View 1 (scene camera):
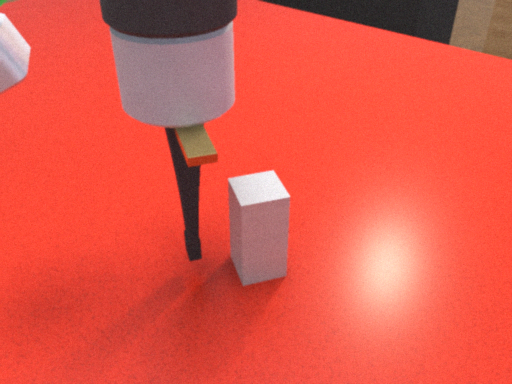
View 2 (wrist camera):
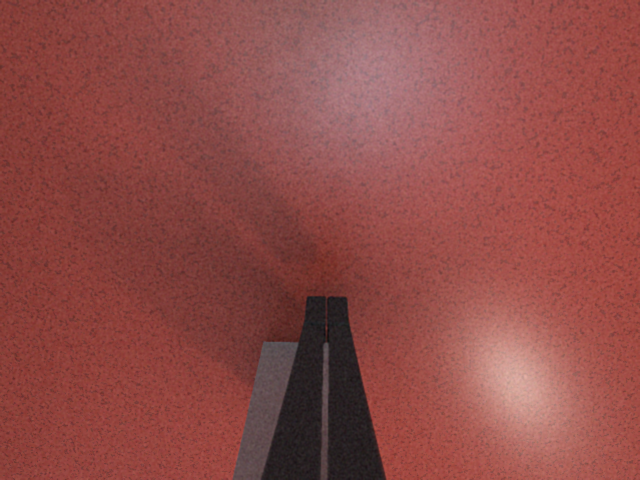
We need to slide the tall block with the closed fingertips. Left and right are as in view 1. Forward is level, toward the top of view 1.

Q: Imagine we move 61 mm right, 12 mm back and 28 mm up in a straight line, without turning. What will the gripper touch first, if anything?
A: The tall block
